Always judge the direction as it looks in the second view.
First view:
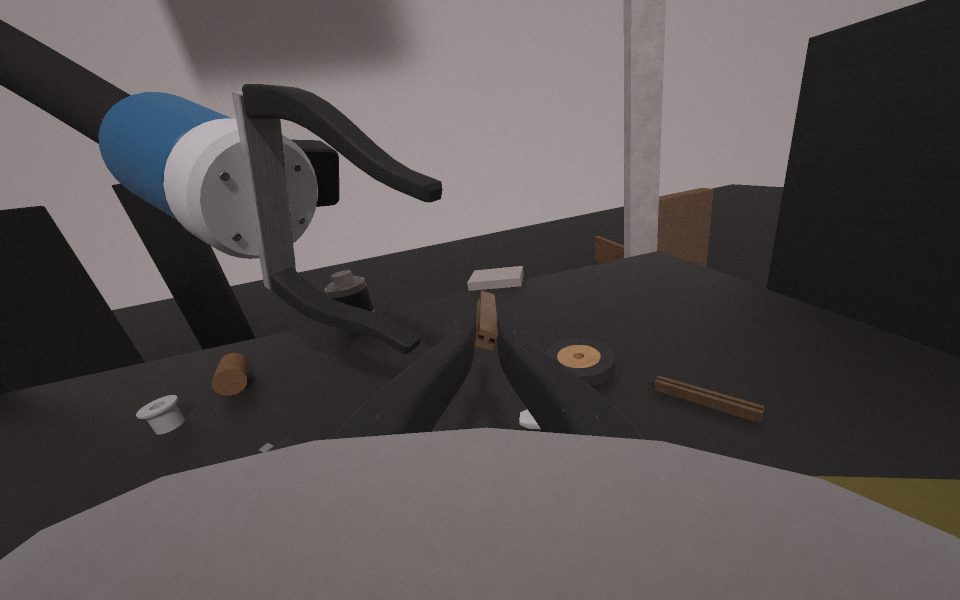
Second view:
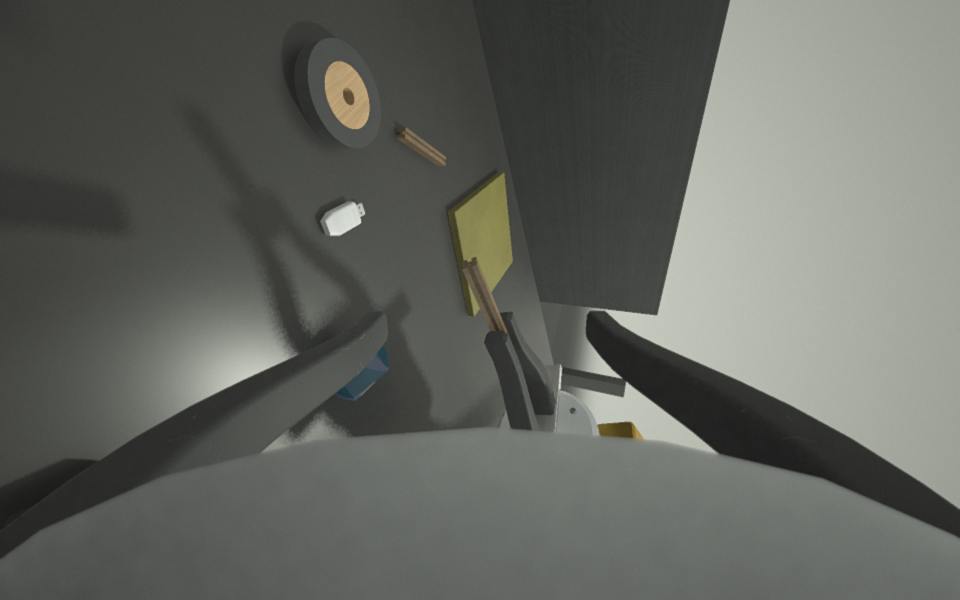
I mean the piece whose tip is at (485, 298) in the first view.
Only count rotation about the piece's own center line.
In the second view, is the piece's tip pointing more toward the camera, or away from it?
Toward

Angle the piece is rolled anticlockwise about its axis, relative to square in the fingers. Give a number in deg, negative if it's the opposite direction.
18
